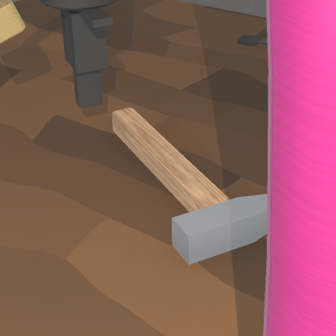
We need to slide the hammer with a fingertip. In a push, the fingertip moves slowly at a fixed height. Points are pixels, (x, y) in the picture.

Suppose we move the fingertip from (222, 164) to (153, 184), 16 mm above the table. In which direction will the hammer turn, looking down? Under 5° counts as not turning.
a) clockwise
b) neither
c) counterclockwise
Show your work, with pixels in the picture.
In the picture, it goes mostly left.
The center of mass is at (219, 217).
The push's line passes above the center of mass.
Pushing left, above the center of mass, turns it counterclockwise.
Answer: c
